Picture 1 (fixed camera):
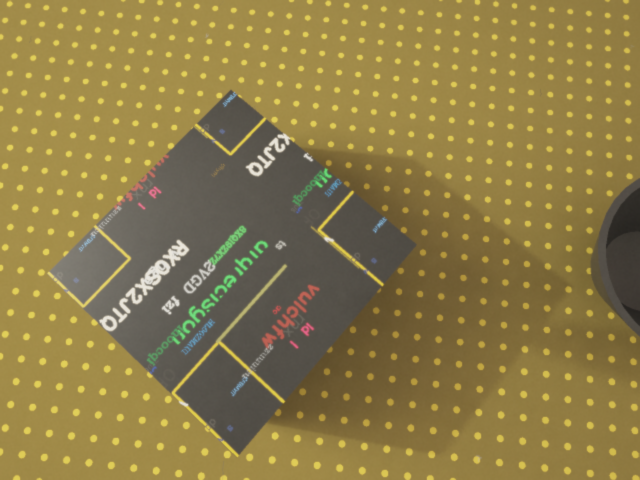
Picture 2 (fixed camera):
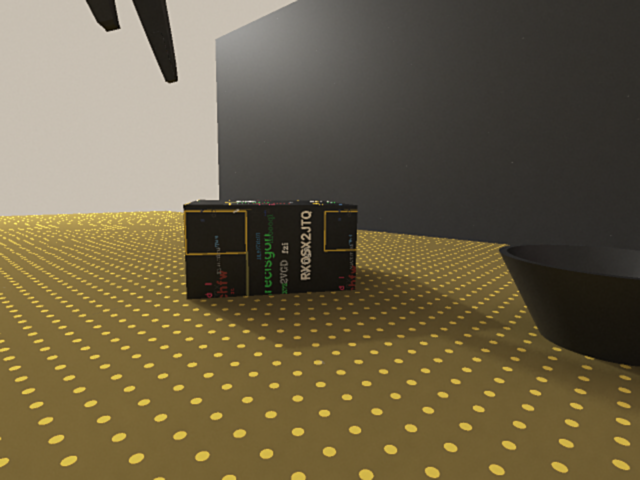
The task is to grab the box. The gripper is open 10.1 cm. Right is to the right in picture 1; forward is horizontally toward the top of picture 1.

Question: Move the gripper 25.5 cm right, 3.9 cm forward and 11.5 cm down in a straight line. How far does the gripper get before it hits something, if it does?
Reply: All the way
